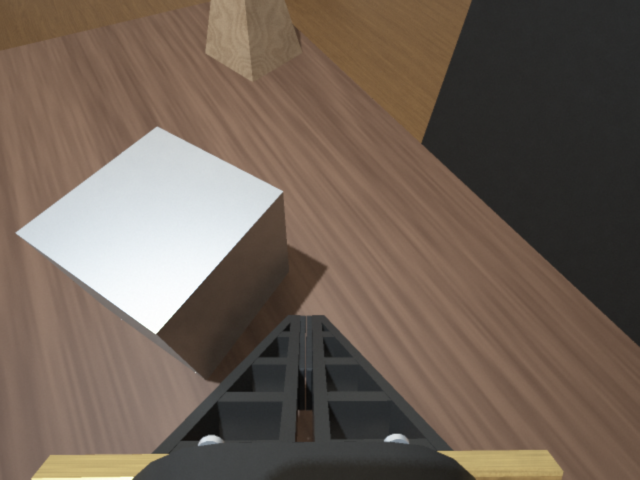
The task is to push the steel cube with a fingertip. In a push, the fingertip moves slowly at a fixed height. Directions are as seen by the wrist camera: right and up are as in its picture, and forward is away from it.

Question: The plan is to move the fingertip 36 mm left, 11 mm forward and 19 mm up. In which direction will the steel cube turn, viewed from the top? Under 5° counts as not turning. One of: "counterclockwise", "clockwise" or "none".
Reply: none

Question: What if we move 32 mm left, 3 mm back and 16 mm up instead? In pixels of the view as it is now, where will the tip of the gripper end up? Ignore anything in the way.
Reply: (219, 290)

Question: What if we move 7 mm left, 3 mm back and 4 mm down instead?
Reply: (287, 344)

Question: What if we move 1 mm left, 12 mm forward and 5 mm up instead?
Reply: (304, 311)

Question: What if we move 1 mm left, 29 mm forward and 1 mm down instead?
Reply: (306, 319)
